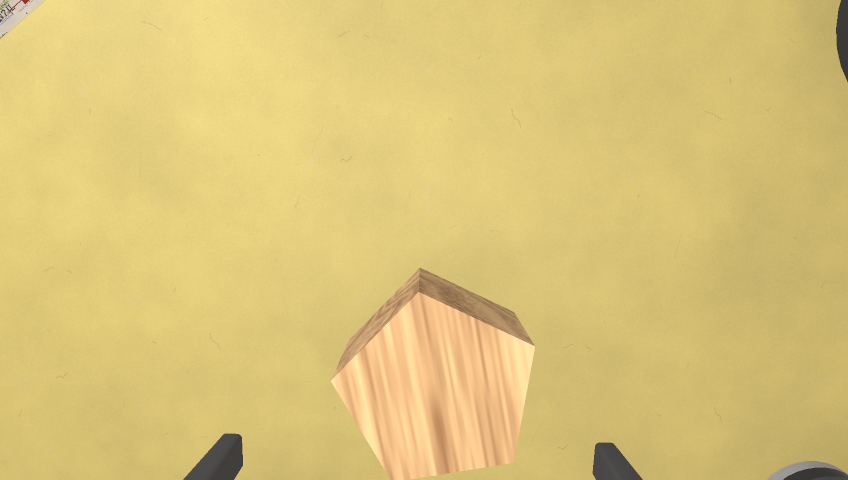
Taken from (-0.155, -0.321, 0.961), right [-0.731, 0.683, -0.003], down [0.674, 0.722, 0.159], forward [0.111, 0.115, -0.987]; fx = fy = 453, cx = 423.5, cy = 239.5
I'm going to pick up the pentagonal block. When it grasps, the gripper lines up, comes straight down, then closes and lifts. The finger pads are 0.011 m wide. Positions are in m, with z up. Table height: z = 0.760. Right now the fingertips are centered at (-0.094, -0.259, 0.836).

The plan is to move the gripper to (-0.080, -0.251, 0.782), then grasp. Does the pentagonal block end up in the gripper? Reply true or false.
true
